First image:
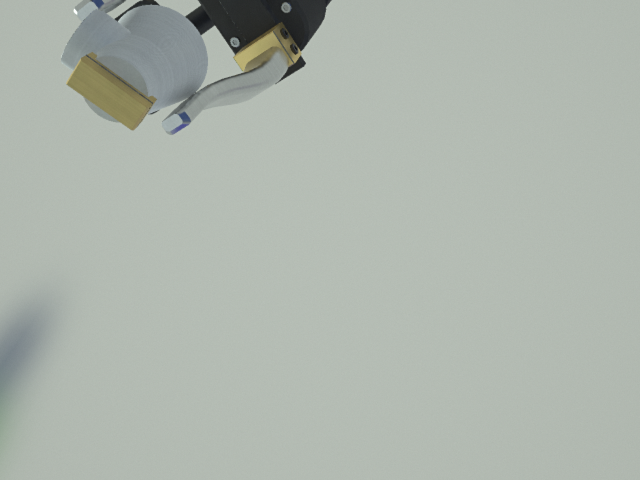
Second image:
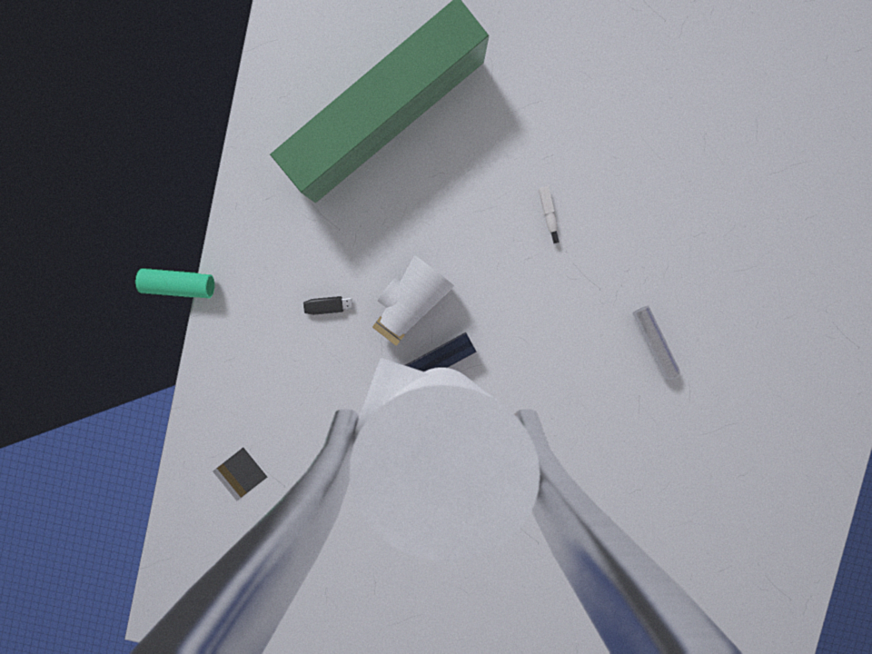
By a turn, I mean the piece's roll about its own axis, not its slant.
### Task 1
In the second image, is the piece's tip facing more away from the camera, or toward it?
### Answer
away
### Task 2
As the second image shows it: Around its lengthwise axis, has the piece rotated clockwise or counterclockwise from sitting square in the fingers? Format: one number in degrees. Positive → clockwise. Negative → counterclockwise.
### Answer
+19
